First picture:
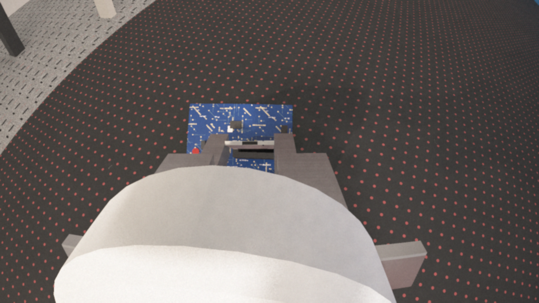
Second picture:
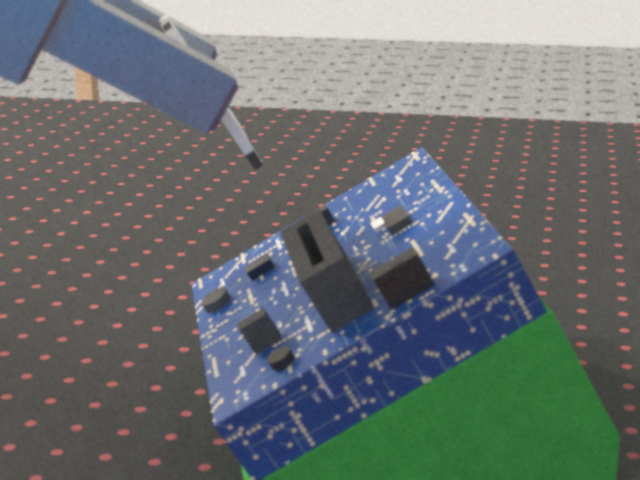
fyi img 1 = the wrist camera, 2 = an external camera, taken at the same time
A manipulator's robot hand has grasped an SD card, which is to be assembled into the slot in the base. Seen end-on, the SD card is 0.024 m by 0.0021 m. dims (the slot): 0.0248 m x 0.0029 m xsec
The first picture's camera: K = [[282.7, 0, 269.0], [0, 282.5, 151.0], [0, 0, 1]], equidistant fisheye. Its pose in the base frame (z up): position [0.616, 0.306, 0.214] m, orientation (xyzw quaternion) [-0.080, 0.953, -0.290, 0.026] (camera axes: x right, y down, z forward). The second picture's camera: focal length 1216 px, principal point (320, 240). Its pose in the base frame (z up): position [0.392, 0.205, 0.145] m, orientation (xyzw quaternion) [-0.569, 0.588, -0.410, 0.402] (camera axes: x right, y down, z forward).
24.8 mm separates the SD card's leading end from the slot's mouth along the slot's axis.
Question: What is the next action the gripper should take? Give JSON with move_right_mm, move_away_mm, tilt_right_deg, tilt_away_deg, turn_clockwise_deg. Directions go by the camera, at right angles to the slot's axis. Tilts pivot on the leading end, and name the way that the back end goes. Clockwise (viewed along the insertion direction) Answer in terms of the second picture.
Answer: {"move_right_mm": 0.4, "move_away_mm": 0.1, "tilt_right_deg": 2, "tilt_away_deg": 1, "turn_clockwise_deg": 2}
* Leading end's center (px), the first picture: (253, 147)
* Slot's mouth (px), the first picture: (256, 150)
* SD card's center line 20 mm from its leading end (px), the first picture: (251, 144)
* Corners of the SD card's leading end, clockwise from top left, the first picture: (233, 145), (273, 145), (273, 148), (233, 149)
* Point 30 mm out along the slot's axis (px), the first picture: (252, 145)
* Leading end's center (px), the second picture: (251, 152)
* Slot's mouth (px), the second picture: (309, 243)
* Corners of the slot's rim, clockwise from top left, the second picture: (296, 228), (307, 222), (324, 260), (312, 267)
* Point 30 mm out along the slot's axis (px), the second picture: (240, 131)
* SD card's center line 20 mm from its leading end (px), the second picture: (199, 75)
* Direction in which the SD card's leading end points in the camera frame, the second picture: [0.51, 0.77, 0.38]
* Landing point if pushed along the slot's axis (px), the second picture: (308, 244)
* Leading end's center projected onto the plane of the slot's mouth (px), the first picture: (256, 150)
